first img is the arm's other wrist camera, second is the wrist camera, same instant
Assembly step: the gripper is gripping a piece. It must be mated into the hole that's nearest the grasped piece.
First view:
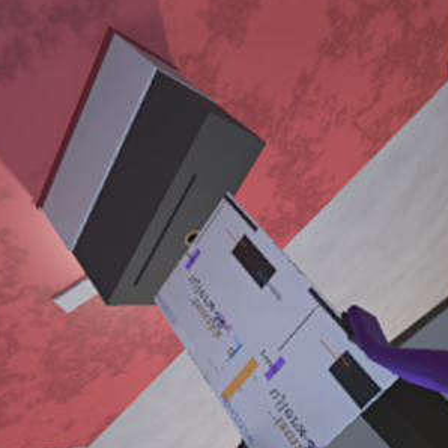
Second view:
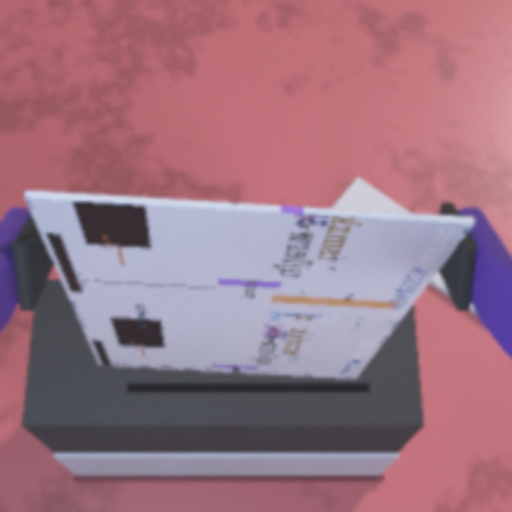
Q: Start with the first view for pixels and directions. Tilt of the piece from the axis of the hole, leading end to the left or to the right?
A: Right
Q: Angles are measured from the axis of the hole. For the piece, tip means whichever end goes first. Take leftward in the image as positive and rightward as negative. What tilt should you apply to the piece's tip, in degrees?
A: 3.3°
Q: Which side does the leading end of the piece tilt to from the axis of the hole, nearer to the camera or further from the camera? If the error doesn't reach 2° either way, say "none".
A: none
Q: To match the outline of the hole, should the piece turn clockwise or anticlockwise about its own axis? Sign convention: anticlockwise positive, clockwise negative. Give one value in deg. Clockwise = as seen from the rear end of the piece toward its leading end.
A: +2.4
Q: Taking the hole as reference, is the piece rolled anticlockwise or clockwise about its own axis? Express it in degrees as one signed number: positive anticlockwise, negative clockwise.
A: -2.4
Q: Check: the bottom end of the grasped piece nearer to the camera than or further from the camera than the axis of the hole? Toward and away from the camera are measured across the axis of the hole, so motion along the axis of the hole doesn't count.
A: Nearer
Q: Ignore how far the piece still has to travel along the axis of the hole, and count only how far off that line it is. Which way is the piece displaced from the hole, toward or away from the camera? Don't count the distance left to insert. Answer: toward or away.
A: toward
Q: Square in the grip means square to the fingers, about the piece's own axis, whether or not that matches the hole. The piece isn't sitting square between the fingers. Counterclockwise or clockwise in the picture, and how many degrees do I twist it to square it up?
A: Counterclockwise, 2.5°
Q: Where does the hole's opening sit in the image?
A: (163, 233)
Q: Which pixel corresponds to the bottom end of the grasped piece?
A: (189, 248)
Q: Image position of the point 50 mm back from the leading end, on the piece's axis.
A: (262, 345)
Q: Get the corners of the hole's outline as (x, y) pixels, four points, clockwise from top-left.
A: (193, 176), (196, 177), (137, 283), (134, 283)
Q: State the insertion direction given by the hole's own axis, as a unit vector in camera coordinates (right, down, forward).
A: [-0.62, -0.64, 0.45]
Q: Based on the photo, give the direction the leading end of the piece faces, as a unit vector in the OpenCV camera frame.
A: [-0.58, -0.68, 0.46]
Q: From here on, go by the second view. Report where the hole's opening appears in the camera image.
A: (247, 387)
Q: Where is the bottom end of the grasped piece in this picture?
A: (228, 370)
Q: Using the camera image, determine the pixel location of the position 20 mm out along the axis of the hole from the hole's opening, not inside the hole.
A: (248, 364)
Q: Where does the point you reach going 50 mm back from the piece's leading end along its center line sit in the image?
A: (238, 298)
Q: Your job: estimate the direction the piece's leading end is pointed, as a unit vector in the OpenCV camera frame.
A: [-0.05, 0.39, 0.92]
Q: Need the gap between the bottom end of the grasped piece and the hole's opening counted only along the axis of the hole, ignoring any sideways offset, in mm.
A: 16.0 mm
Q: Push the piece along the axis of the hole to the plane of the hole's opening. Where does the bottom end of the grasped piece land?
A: (229, 388)
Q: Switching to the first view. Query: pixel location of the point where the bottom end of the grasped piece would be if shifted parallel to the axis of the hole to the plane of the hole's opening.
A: (168, 224)
